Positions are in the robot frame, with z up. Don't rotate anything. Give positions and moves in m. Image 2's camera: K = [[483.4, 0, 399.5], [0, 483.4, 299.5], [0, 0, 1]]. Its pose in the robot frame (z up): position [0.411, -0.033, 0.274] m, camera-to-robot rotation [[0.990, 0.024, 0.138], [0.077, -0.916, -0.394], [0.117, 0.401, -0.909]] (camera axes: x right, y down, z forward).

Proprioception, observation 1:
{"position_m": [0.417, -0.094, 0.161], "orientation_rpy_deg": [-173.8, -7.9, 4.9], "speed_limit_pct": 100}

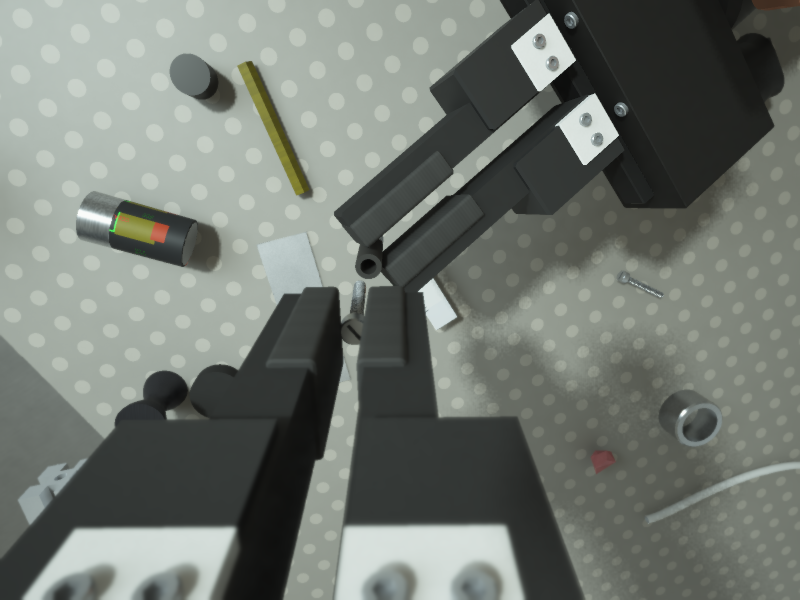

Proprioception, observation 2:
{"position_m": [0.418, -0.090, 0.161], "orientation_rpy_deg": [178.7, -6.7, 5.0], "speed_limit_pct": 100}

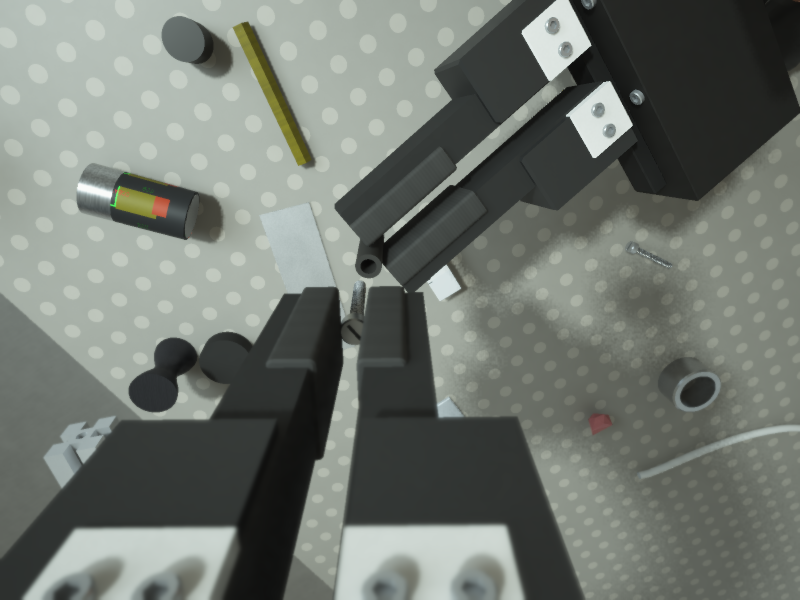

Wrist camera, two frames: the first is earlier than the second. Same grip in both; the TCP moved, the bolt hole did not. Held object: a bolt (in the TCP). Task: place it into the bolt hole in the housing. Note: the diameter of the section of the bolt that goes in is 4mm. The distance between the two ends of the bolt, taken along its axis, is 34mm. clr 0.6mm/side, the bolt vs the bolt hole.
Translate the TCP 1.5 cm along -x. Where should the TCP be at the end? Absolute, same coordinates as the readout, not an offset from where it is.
[0.403, -0.090, 0.161]

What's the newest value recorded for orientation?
[178.7, -6.7, 5.0]
